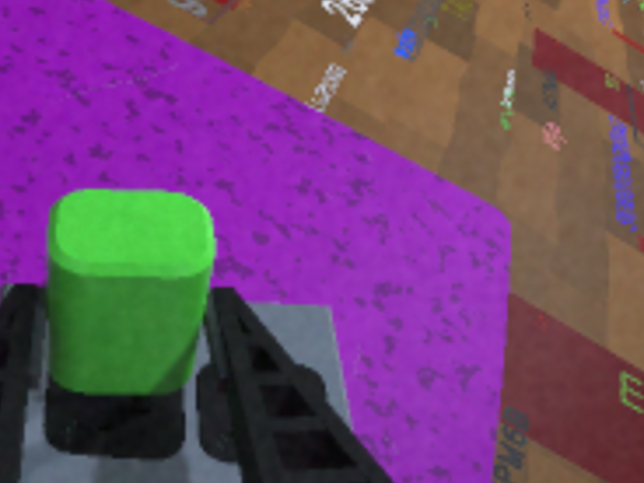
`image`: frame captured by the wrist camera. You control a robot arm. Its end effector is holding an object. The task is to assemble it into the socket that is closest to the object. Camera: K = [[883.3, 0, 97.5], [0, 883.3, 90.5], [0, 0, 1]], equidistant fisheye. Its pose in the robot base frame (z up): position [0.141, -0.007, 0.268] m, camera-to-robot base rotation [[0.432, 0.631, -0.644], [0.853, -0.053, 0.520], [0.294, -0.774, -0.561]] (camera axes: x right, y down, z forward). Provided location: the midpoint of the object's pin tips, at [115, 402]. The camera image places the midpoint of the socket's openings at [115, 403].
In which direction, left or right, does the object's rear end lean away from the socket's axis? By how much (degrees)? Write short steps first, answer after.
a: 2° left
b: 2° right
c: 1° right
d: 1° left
Tip at [115, 402]
50 mm back along its center line: [129, 250]
If it were straight, that would be at [140, 251]
The difference has a component of 10.8 px left
At about 5.35 px/mm, that's 10.8 / 5.35 = 2.0 mm
Its rear end leans asin(2.0 / 50) = 2° that way, so its tip points right
Answer: a

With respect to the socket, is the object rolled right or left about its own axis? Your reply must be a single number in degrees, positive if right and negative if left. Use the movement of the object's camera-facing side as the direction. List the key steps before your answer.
Across its tip, its midline runs from [79, 401] to [151, 402]
Matched to the socket, that would run from [79, 400] to [151, 403]
So it's rolled about 2° right
Answer: 2

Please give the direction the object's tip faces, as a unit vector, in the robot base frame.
[0.13, 0.22, -0.97]

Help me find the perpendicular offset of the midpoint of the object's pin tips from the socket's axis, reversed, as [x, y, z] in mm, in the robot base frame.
[0.0, 0.1, 0.0]

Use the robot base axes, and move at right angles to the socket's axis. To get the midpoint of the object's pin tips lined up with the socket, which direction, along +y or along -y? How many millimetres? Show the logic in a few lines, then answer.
Move right ≈ 0.1 mm, along [0.57, 0.79, 0.21]
Move farther from the camera ≈ 0.0 mm, along [-0.81, 0.58, 0.02]
y: 0.1 × 0.79 + 0.0 × 0.58 = 0.1 mm
Answer: +y, 0.1 mm
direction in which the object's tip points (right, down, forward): [-0.04, 0.82, 0.58]
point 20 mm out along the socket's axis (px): [124, 350]
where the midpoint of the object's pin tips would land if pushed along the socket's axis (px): [114, 403]
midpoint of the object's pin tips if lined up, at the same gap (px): [115, 402]
